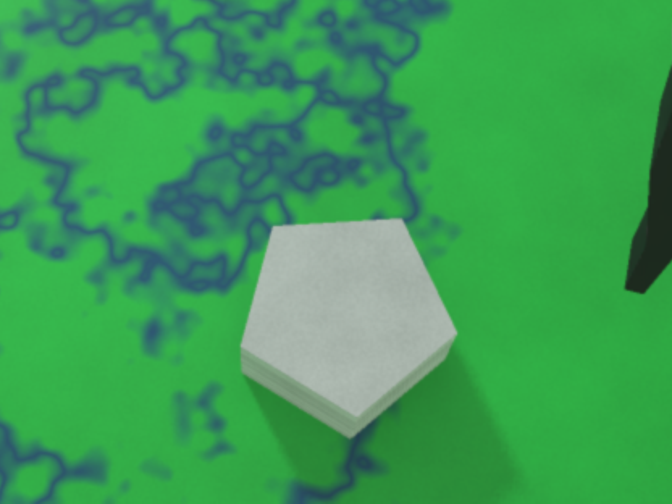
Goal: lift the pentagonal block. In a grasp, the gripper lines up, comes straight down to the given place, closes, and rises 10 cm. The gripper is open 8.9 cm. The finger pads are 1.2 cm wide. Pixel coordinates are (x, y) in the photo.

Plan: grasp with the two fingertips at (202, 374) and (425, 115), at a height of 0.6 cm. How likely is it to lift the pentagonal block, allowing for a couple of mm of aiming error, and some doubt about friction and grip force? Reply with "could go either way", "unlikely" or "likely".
could go either way
